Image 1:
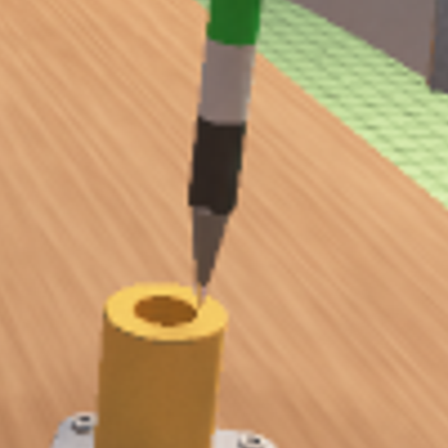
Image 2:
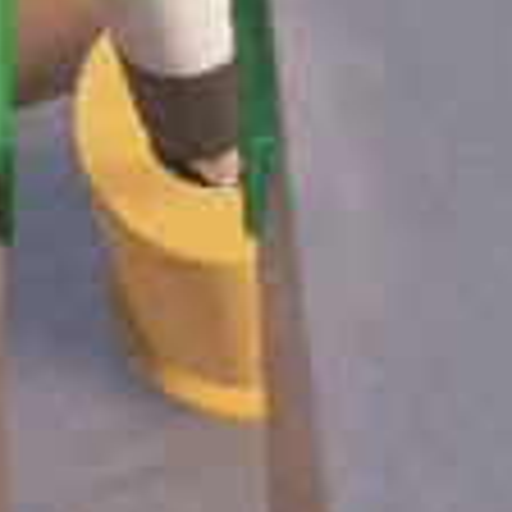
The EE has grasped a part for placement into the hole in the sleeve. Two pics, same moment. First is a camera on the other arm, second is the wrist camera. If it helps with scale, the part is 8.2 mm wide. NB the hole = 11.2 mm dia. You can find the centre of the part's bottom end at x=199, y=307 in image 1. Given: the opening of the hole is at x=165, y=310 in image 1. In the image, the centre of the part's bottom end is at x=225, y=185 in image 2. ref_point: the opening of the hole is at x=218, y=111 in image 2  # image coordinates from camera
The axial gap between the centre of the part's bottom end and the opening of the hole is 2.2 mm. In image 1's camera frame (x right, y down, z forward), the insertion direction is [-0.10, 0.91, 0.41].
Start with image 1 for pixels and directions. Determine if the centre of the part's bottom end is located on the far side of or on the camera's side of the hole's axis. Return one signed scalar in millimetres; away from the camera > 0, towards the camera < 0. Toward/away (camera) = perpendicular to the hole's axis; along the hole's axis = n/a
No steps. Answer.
-1.7
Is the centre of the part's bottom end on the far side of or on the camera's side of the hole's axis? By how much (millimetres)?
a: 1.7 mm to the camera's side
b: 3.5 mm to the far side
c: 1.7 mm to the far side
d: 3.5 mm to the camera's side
a
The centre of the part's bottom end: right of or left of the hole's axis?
Right
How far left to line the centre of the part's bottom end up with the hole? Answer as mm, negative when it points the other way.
5.8
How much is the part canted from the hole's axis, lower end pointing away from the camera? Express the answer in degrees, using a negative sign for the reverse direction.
1.2
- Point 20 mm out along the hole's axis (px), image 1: x=174, y=205
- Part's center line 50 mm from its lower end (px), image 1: x=232, y=30
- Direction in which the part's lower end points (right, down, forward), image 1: [-0.12, 0.90, 0.43]
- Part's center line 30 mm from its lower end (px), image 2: x=188, y=38
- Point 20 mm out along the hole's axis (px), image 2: x=200, y=6
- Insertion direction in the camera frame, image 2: [0.13, 0.47, 0.87]
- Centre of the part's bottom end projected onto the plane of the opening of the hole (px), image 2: x=227, y=194
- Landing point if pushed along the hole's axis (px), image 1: x=198, y=318
